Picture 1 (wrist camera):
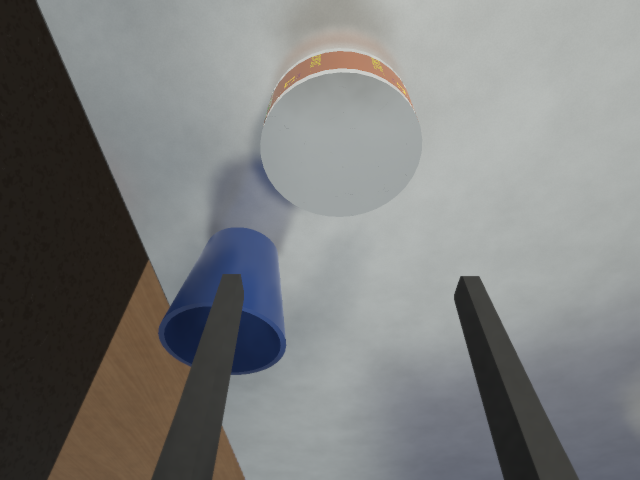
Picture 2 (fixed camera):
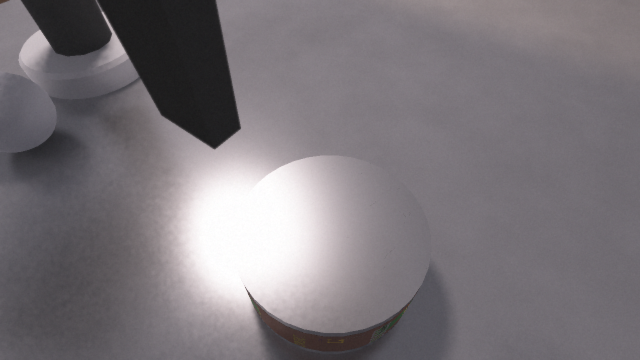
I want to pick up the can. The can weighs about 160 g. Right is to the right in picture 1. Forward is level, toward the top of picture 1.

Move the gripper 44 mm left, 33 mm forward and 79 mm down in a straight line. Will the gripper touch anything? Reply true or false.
false
